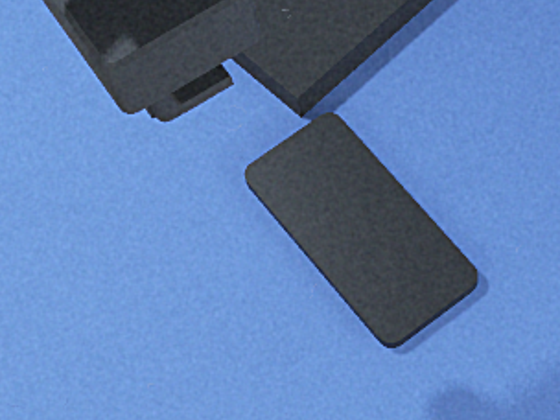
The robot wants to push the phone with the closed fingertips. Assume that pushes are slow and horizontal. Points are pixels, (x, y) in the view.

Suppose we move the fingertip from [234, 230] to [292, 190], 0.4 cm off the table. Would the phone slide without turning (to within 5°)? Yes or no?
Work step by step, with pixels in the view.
In the view, it goes mostly right.
The center of mass is at [359, 226].
The push's line passes above the center of mass.
Pushing right, above the center of mass, turns it clockwise.
Answer: No
